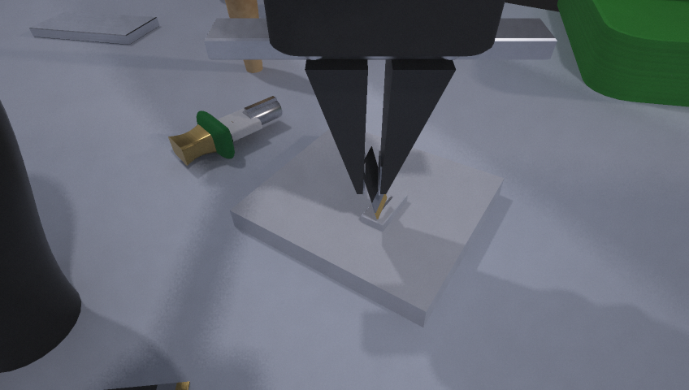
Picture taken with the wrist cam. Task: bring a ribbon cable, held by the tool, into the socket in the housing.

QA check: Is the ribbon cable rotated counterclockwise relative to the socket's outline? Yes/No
Yes
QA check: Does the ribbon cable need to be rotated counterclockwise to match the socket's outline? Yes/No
No
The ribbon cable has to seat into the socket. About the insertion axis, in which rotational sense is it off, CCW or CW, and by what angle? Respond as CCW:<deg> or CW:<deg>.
CCW:10
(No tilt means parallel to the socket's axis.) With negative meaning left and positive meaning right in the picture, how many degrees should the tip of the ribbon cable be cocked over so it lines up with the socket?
-13°
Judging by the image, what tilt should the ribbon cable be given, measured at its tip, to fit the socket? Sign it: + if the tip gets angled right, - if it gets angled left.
-13°
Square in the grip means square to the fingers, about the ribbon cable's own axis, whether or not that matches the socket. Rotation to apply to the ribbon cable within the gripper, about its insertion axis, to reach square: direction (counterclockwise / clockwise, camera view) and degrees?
counterclockwise, 23°
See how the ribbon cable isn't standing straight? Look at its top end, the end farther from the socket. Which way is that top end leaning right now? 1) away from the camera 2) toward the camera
2
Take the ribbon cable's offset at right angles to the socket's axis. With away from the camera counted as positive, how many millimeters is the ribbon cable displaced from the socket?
-5.0 mm
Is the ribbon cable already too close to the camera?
Yes
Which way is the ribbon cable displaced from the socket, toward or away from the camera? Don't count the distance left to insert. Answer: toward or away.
toward
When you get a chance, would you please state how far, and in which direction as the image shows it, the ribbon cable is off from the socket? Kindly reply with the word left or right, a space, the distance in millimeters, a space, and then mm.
left 1.1 mm
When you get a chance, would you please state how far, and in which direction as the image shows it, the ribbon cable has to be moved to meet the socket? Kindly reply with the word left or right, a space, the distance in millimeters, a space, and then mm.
right 1.1 mm
